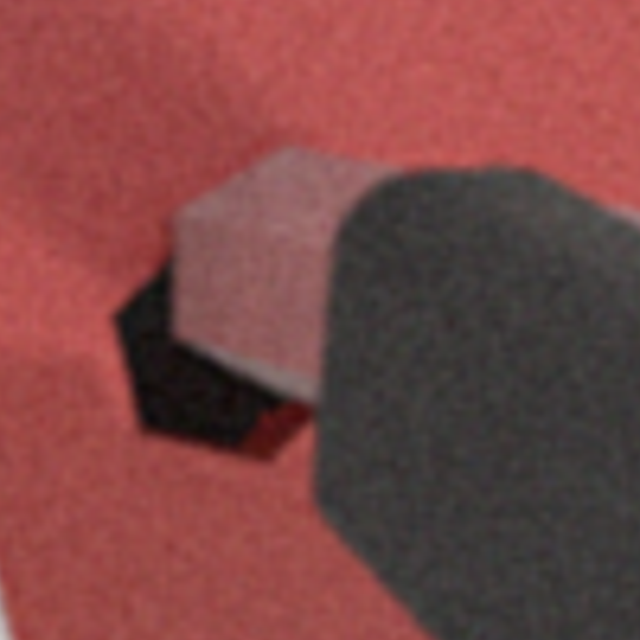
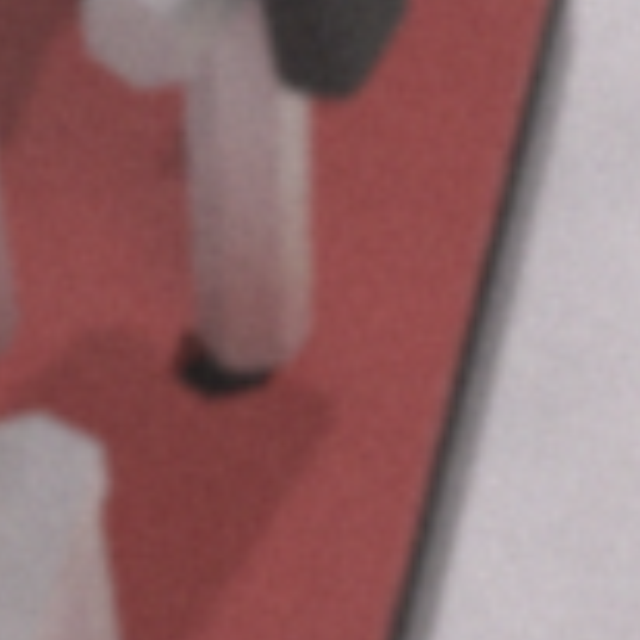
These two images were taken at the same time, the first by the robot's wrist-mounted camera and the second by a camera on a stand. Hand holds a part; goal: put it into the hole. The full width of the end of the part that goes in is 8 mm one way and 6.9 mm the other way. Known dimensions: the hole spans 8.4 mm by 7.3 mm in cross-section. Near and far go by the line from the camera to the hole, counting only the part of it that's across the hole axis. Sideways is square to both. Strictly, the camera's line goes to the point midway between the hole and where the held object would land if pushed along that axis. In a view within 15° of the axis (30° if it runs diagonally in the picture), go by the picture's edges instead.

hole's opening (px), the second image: [223, 359]
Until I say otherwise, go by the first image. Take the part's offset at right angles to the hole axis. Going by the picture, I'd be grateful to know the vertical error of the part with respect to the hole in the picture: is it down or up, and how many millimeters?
Up, 3 mm
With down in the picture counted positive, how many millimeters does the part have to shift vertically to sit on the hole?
3 mm
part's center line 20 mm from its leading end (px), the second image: [247, 135]
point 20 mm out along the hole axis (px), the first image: [455, 445]
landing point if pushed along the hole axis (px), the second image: [254, 340]
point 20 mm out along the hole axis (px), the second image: [200, 161]
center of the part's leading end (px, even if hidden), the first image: [279, 268]
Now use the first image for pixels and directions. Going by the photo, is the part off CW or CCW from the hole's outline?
It's off 14° CW.
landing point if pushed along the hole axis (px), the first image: [276, 266]
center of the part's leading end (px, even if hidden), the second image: [253, 337]
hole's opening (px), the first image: [236, 344]
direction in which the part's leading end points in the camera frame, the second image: [0.14, 0.71, 0.69]
